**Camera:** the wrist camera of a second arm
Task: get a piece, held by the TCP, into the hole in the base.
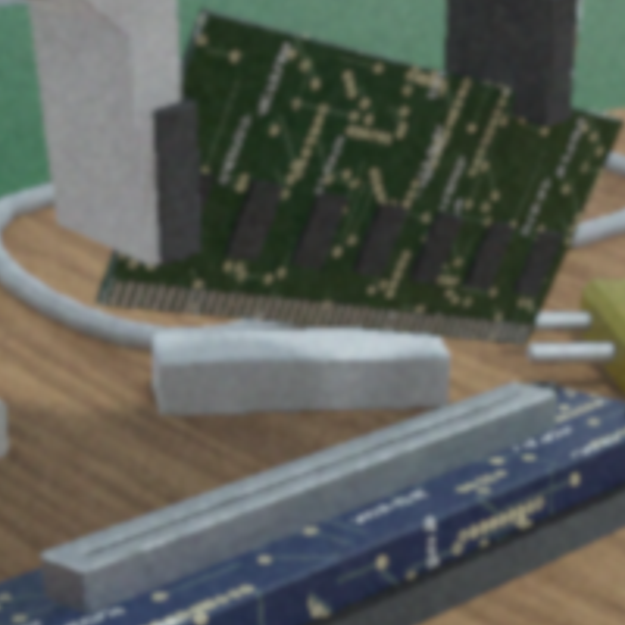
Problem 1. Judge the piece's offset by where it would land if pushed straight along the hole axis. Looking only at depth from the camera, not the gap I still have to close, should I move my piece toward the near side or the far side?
Toward the far side.
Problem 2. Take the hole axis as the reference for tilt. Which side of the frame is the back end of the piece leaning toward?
Right
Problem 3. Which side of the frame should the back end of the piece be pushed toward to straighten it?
Left
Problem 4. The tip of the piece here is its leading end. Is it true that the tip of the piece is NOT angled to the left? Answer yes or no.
no
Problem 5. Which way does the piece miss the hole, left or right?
right
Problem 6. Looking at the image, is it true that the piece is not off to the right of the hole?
No
